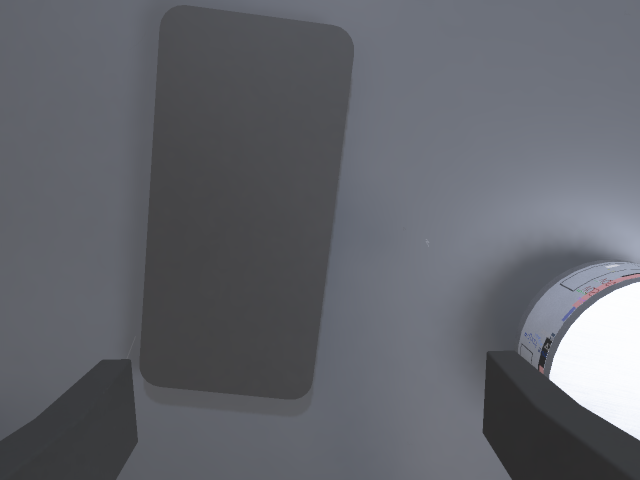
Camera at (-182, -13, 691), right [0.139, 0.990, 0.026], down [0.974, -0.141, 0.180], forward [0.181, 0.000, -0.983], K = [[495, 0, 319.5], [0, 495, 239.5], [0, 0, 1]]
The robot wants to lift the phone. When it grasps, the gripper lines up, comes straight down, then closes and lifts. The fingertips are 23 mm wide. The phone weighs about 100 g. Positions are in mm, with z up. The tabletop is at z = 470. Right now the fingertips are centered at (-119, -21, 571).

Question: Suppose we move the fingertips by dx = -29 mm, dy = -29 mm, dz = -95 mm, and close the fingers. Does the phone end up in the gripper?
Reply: Yes.

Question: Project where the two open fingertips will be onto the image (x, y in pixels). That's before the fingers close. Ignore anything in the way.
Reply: (129, 240) and (338, 236)

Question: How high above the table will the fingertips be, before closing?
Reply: 6 mm

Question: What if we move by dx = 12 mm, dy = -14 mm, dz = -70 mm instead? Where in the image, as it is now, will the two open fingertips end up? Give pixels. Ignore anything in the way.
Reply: (166, 346) and (391, 341)

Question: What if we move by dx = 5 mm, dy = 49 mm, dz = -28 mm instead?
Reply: (321, 349) and (605, 343)
